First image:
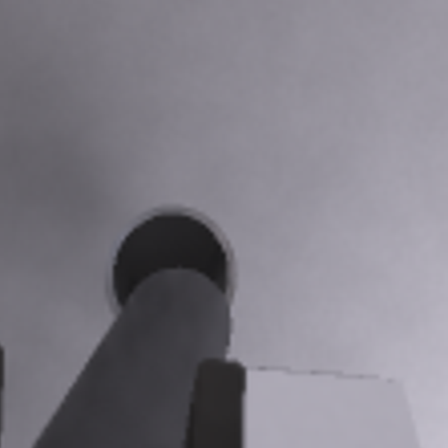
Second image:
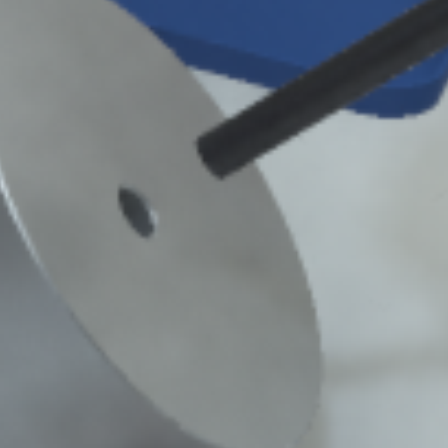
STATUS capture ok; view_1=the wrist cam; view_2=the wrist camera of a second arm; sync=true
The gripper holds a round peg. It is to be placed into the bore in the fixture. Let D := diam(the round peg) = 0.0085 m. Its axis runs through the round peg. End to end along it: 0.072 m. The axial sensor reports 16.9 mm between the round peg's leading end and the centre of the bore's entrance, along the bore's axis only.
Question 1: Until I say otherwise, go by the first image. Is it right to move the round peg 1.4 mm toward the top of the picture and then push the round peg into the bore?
No. Tilt the round peg's tail end 5.2 degrees to the right, pivoting on its leading end. Then make that move, and push it straight in.
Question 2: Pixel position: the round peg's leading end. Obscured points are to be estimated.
(177, 325)
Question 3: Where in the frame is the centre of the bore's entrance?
(170, 276)
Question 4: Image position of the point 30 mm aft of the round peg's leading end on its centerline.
(143, 404)
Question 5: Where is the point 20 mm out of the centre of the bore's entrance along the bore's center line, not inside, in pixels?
(175, 313)
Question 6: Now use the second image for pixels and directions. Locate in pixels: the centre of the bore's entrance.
(138, 211)
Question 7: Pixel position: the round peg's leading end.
(208, 159)
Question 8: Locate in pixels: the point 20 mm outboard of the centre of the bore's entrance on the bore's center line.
(227, 157)
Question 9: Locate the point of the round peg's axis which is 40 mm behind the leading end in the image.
(406, 41)
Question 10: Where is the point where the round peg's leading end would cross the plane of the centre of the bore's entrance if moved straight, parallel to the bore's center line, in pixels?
(134, 204)
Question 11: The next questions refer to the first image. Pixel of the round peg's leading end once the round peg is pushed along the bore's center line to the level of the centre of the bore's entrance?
(172, 293)
